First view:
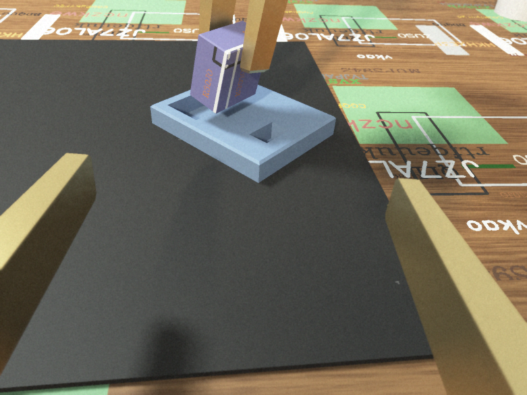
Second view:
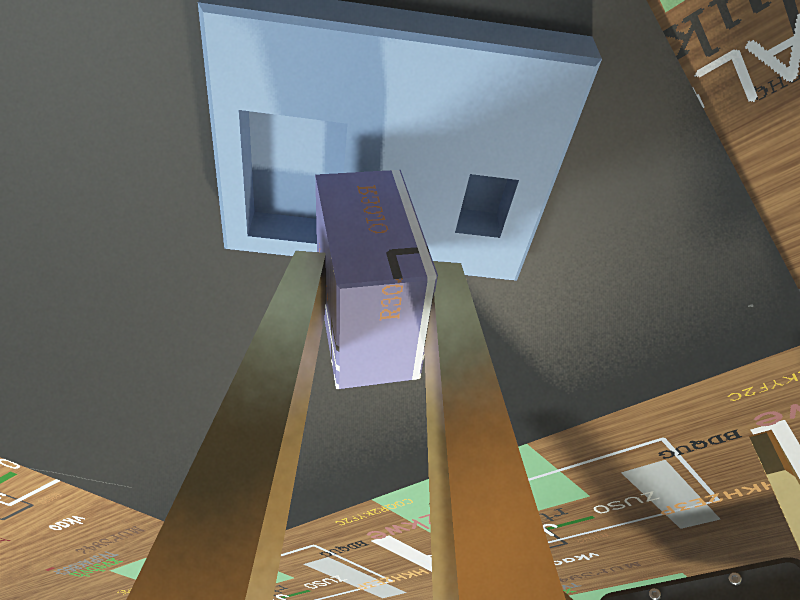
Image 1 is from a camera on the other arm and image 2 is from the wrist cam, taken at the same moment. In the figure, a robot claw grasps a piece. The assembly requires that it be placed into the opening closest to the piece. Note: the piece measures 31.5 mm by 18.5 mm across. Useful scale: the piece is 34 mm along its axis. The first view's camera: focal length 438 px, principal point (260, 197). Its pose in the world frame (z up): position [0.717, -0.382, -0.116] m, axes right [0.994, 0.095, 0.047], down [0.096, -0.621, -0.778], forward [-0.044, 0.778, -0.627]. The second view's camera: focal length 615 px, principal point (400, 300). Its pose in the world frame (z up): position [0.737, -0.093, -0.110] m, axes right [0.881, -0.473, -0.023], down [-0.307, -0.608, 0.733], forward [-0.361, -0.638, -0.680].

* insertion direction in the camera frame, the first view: [-0.05, 0.78, 0.63]
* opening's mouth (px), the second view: (293, 184)
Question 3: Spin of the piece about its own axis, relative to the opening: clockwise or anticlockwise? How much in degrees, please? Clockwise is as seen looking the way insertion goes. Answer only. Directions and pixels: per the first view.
anticlockwise, 3 degrees
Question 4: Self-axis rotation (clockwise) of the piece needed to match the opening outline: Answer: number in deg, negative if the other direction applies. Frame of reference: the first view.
3
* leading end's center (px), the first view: (223, 95)
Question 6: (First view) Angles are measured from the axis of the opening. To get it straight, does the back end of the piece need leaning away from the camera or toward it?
Away from the camera
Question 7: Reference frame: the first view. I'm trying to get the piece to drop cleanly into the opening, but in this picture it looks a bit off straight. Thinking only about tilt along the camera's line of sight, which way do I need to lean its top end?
Away from the camera
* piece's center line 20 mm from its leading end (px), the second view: (371, 287)
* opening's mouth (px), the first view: (206, 101)
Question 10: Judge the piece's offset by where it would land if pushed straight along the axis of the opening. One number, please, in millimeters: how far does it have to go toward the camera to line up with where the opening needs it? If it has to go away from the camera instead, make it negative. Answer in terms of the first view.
-13 mm
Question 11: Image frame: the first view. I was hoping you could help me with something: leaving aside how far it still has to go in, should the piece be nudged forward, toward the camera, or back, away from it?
back
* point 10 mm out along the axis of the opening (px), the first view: (205, 85)
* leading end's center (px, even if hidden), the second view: (356, 227)
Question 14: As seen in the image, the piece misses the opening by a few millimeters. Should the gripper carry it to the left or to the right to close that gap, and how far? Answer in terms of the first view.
To the left, 10 mm
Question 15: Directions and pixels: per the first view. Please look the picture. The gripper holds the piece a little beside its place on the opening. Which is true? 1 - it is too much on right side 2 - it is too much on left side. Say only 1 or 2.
1
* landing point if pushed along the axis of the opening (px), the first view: (223, 112)
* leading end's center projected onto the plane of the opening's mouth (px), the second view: (359, 199)
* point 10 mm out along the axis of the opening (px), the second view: (287, 211)
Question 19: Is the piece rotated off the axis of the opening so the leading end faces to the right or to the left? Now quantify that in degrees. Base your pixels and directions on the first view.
left, 10 degrees
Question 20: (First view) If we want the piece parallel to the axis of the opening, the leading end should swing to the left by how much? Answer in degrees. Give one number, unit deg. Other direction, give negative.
-10
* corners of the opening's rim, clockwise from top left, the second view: (238, 109), (347, 123), (338, 246), (247, 236)
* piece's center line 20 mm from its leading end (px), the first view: (230, 61)
